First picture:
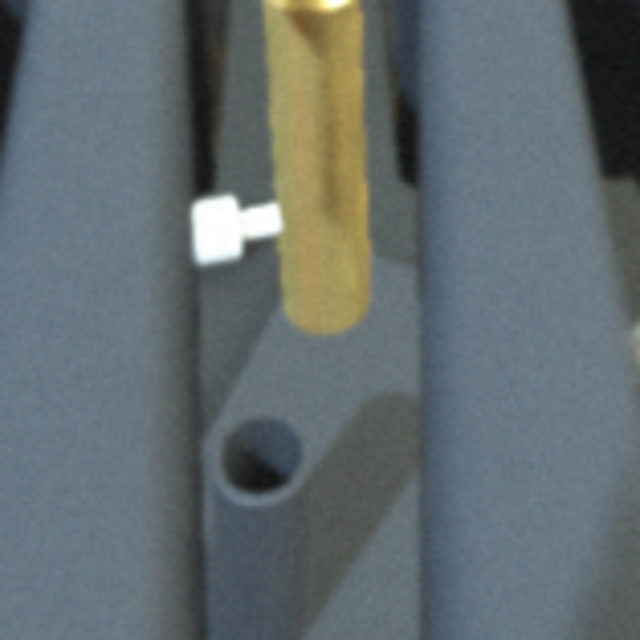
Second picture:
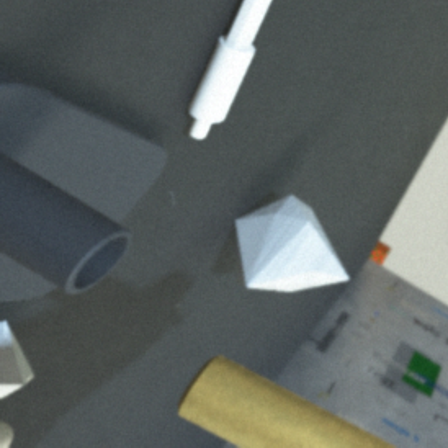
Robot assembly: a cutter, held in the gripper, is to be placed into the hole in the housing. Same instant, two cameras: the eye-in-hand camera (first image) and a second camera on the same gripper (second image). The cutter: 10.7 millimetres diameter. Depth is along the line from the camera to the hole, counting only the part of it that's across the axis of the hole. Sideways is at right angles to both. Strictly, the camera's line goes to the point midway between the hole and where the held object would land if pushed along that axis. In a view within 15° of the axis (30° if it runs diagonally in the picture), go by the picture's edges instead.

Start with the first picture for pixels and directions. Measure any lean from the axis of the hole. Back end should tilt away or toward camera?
toward
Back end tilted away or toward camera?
away
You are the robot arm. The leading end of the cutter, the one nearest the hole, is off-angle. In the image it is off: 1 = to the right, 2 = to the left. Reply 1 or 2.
1
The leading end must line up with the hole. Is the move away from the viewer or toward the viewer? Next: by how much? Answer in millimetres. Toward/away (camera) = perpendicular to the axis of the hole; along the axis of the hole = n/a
2 mm away
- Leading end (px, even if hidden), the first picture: (327, 305)
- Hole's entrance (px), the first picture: (261, 454)
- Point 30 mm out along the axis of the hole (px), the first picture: (257, 287)
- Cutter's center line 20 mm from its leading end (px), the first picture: (320, 177)
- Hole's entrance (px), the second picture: (102, 262)
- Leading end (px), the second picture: (196, 381)
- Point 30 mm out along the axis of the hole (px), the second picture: (230, 340)
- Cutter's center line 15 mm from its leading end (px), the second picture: (265, 417)
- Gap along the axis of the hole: 29 mm
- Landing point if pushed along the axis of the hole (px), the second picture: (70, 304)
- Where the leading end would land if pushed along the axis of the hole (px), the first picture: (326, 465)
